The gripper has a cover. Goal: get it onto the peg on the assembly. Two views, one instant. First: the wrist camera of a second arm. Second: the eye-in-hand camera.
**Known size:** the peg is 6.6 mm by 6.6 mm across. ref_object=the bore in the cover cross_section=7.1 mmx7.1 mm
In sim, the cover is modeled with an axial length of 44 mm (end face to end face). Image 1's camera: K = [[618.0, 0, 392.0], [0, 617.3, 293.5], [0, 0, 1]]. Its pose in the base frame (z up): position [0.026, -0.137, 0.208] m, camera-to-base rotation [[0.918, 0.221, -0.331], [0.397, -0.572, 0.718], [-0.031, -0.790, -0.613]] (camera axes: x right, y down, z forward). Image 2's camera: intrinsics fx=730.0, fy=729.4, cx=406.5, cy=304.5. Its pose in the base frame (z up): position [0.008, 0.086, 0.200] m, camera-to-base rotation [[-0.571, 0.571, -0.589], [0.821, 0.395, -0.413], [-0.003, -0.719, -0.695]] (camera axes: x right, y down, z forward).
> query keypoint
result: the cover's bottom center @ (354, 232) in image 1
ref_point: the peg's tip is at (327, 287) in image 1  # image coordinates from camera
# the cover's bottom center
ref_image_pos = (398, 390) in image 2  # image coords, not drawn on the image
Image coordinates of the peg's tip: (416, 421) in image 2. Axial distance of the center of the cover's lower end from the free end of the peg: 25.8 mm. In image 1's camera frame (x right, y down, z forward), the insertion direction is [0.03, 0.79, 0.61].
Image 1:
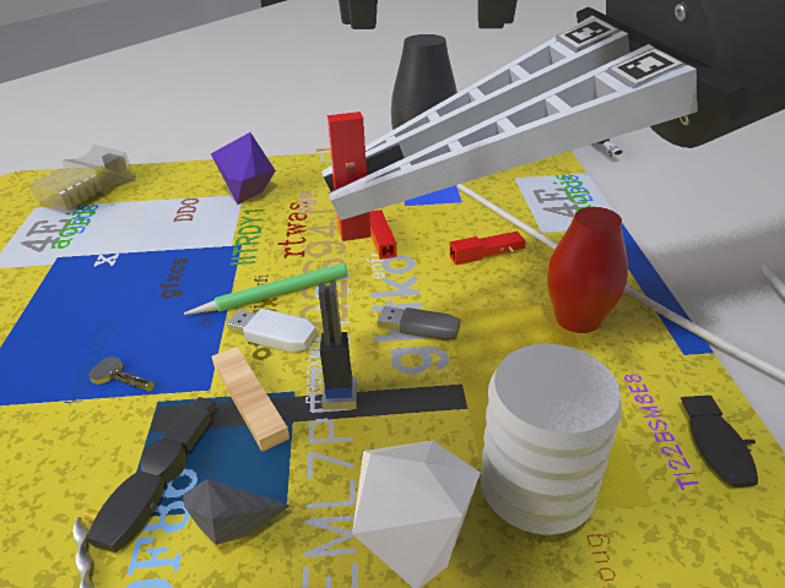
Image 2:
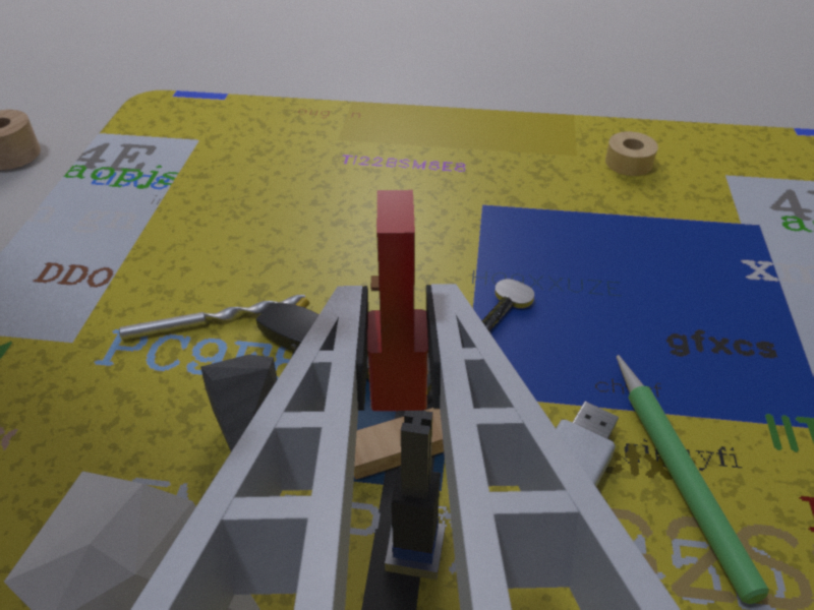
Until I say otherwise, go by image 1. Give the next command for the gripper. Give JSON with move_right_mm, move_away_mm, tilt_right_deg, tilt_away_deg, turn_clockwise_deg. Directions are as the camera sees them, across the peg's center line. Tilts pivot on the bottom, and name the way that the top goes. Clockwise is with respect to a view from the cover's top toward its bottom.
{"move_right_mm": -12.2, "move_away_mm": 2.9, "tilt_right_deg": 0, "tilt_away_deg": 0, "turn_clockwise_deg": 12}
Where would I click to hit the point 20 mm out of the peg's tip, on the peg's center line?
(322, 244)
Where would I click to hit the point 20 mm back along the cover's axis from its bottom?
(350, 182)
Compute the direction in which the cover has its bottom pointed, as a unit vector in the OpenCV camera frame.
[0.03, 0.79, 0.61]
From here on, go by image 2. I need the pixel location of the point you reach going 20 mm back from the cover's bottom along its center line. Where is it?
(397, 318)
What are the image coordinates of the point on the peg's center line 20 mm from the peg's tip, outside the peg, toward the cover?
(417, 364)
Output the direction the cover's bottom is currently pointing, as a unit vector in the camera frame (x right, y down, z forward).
[0.00, 0.72, 0.69]
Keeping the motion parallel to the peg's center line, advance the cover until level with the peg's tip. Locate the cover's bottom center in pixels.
(400, 464)
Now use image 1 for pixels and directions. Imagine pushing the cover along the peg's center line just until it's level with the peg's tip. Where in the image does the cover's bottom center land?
(358, 288)
